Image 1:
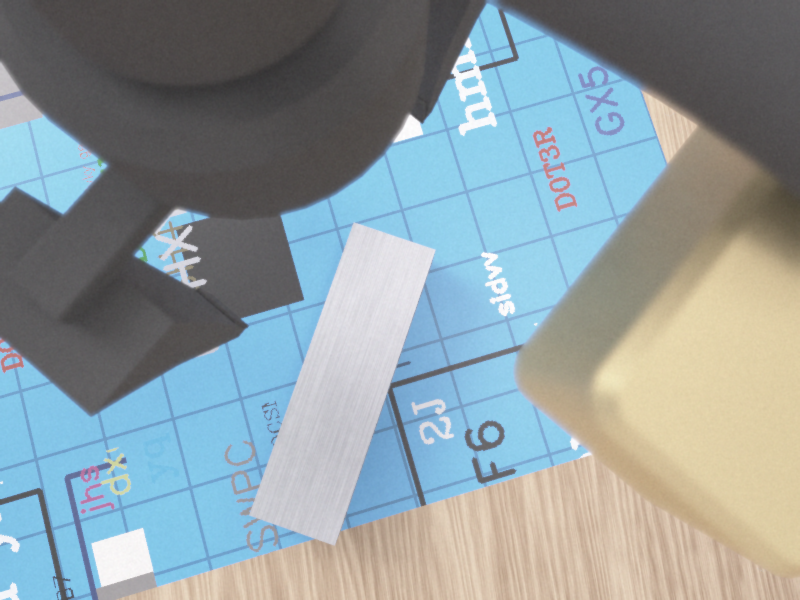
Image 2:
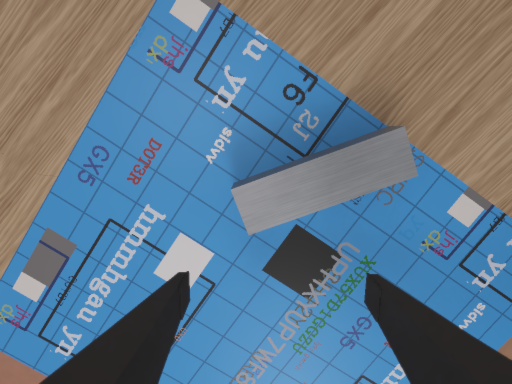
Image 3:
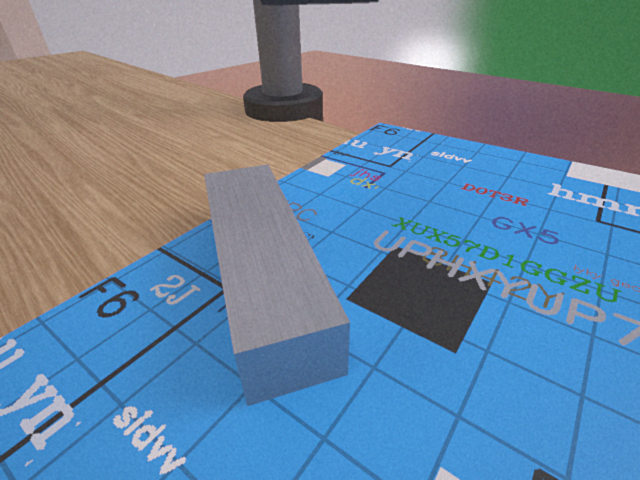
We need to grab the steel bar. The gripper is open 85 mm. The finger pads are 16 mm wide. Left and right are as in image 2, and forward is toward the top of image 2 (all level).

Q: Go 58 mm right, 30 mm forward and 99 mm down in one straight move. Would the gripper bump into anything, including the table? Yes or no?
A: Yes
